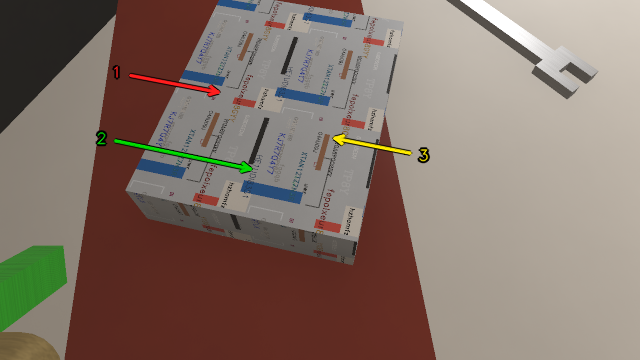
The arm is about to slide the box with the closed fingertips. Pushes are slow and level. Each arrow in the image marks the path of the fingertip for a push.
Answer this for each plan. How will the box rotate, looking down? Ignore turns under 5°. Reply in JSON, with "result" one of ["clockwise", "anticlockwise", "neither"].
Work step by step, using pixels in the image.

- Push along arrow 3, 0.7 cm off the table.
Center of mass: (281, 115)
Path: (409, 153) to (334, 138)
Looking along the push, its line passes 0.1 cm left of the center of mass.
That leaves almost no lever to turn it.
Answer: {"result": "neither"}
